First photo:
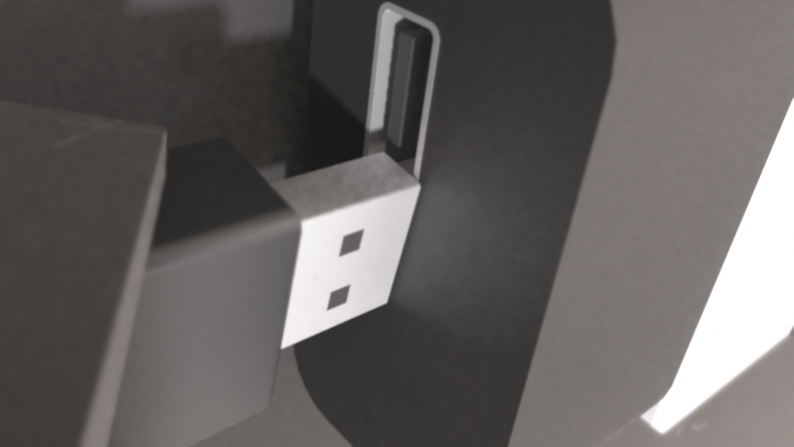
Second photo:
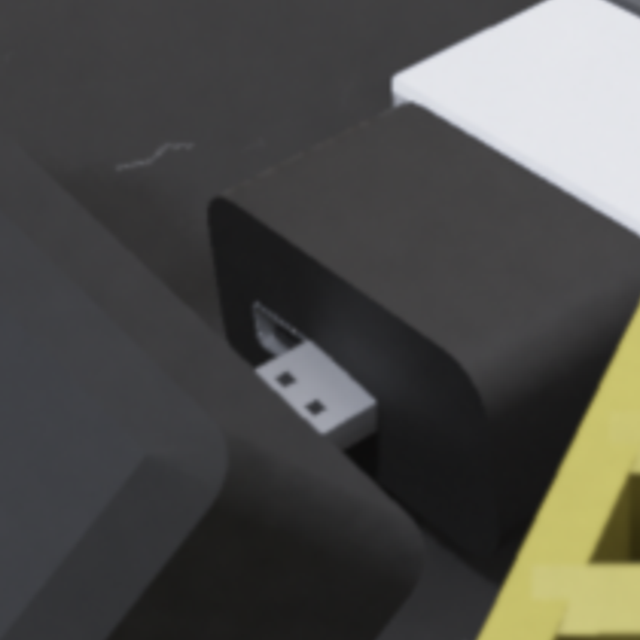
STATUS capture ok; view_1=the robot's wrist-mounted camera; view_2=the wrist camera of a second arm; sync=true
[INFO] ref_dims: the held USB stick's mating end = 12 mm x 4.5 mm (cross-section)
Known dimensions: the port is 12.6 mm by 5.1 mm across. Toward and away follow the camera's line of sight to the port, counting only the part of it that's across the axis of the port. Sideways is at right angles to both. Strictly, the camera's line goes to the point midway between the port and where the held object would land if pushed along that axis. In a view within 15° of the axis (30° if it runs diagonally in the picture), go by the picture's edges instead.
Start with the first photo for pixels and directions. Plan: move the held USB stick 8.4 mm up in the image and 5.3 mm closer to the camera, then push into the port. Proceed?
Not yet. Turn the held USB stick 8 degrees counterclockwise, as seen from its rear end. Then make that move, and slide it straight in.
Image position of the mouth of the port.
(397, 106)
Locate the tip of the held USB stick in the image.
(386, 229)
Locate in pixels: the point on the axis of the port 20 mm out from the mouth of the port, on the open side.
(123, 173)
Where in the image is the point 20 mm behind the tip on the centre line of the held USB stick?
(136, 320)
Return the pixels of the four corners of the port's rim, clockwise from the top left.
(384, 7), (435, 31), (410, 200), (366, 170)
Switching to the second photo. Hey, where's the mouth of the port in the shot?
(291, 348)
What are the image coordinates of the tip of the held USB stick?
(343, 384)
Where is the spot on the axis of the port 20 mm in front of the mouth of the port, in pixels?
(138, 433)
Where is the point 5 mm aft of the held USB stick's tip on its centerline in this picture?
(306, 405)
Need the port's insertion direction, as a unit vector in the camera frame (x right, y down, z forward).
[0.74, -0.36, 0.57]
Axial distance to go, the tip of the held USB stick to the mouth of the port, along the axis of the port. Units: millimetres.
0.2 mm
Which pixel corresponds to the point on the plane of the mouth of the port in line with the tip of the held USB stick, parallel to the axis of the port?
(345, 383)
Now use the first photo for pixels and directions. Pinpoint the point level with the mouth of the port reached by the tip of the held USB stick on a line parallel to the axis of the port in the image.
(388, 229)
